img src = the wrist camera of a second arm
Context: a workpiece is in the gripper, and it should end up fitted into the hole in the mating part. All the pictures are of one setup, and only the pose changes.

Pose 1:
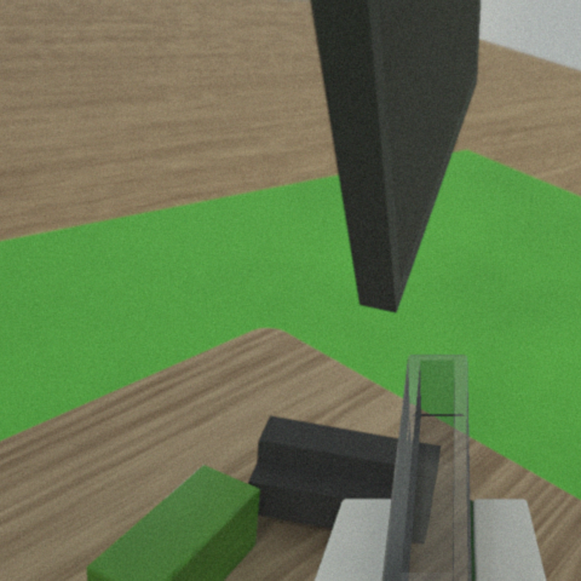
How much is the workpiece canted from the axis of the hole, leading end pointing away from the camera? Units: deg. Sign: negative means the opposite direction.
29.6
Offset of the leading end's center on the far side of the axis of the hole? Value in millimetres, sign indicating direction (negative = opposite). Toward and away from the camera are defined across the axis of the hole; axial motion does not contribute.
23
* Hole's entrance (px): [433, 445]
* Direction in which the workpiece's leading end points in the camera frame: [-0.02, 0.57, 0.82]

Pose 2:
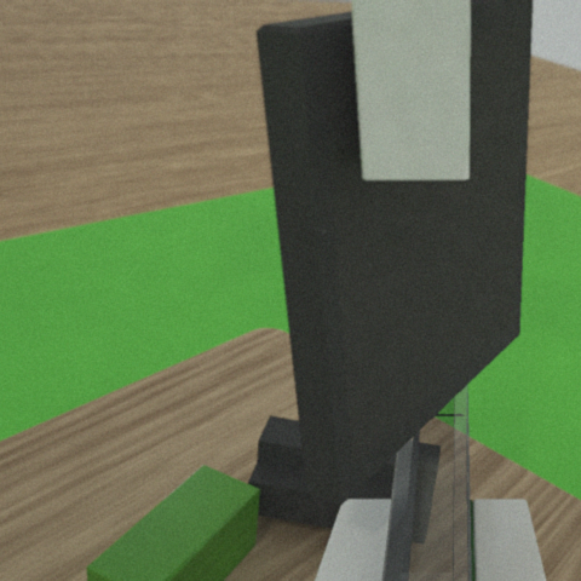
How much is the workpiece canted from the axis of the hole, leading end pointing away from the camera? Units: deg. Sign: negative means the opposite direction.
0.0
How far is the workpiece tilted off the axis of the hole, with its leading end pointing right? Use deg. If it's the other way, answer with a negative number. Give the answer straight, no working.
0.0
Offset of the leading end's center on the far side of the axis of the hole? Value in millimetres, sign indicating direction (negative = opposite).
0
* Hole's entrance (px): [433, 445]
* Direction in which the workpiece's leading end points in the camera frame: [0.00, 0.90, 0.43]

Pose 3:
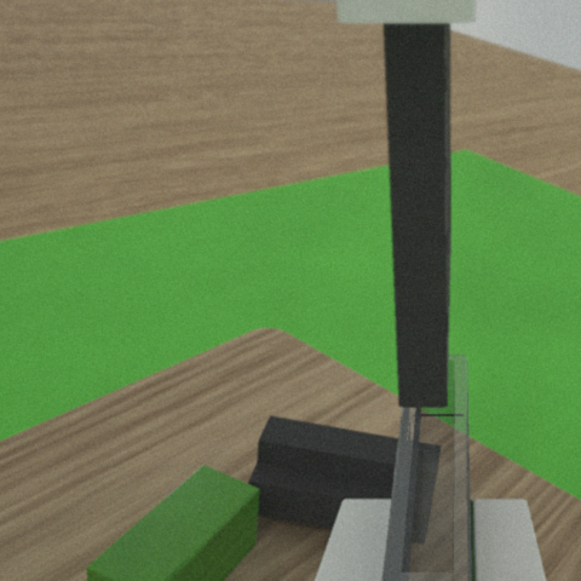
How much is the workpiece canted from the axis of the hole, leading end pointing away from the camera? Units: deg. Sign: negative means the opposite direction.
0.0
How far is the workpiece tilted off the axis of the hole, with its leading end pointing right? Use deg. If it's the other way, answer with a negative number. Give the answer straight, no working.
0.0
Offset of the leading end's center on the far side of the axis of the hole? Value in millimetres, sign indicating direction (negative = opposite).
0
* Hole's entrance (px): [433, 445]
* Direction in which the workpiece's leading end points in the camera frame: [0.00, 0.90, 0.43]

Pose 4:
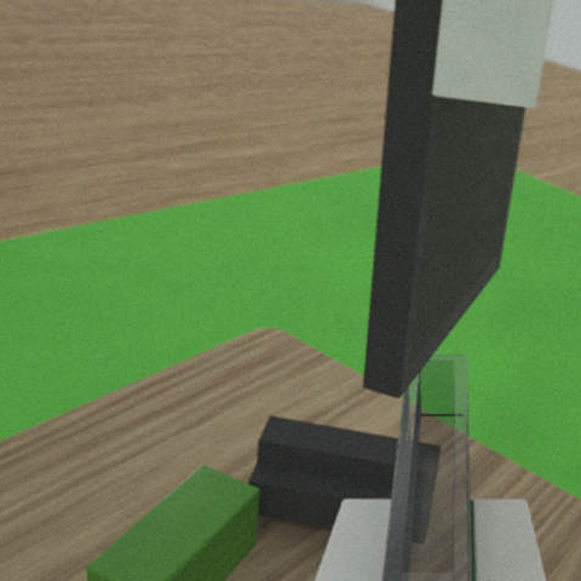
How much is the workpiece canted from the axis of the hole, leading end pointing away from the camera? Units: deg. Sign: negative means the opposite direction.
0.0
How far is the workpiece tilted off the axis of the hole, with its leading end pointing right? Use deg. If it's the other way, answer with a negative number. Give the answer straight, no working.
-7.1
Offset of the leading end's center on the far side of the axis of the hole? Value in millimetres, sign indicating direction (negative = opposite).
15
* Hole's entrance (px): [433, 445]
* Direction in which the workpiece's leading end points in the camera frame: [-0.12, 0.90, 0.43]

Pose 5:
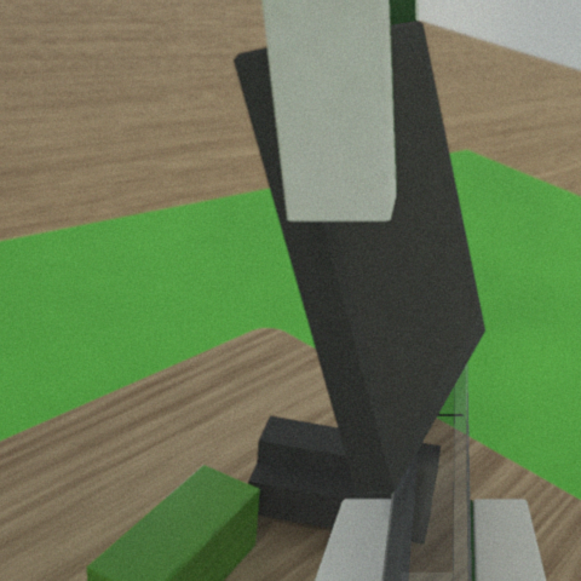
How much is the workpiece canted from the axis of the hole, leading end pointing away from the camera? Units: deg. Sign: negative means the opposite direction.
-7.0
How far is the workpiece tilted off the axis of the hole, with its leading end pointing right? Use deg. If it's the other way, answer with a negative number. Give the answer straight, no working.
11.0
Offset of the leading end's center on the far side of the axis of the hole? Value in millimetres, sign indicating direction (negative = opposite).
7
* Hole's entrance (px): [433, 445]
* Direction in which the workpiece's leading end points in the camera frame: [0.20, 0.93, 0.32]

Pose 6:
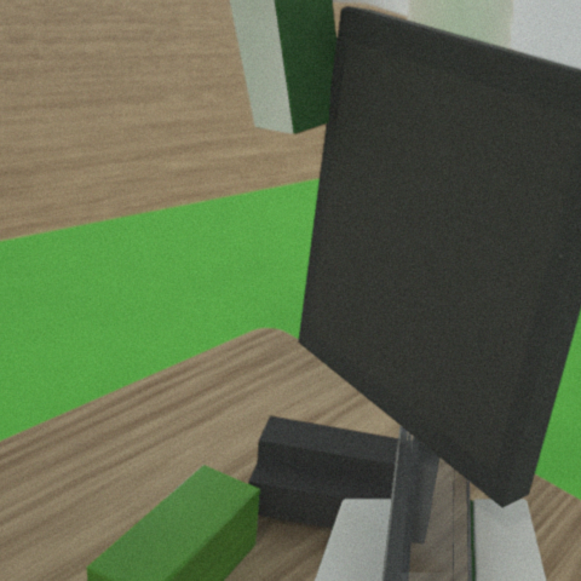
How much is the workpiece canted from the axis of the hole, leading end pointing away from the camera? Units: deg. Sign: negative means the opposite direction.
-2.6
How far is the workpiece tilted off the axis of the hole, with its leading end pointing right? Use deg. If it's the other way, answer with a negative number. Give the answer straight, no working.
-11.3
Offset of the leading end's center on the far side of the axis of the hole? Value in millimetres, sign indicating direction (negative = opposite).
4
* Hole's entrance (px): [433, 445]
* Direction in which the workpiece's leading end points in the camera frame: [-0.19, 0.91, 0.37]

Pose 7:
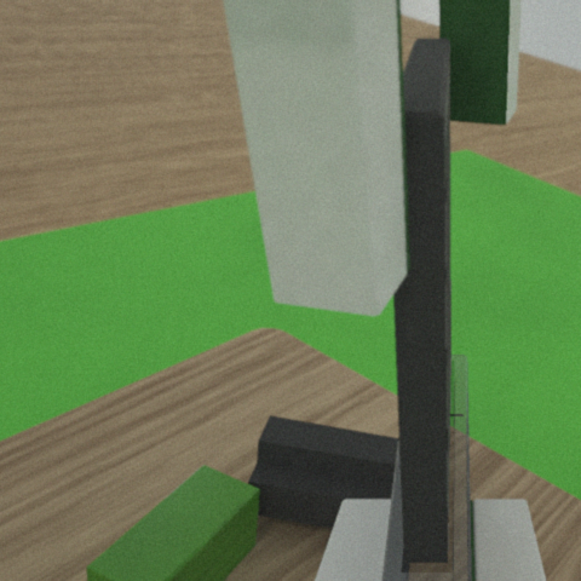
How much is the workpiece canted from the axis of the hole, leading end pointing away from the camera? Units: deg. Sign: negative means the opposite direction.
0.0
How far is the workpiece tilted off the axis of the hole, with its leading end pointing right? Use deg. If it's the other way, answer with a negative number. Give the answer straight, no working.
0.0
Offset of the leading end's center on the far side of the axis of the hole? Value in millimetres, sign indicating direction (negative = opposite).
0
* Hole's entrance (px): [433, 445]
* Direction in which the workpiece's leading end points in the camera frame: [0.00, 0.90, 0.43]

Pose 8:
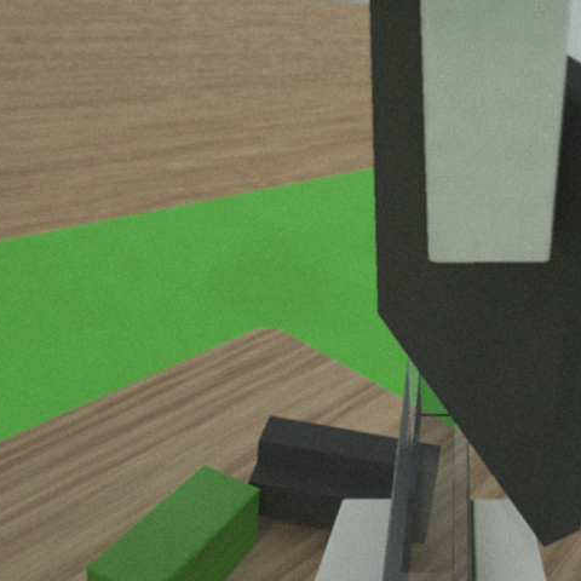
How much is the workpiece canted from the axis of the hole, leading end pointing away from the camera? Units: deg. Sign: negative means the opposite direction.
12.0
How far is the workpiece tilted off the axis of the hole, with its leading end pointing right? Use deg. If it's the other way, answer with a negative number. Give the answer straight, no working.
-2.4
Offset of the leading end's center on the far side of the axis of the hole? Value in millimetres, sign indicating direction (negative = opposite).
-3
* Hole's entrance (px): [433, 445]
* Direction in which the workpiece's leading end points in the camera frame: [-0.05, 0.79, 0.61]
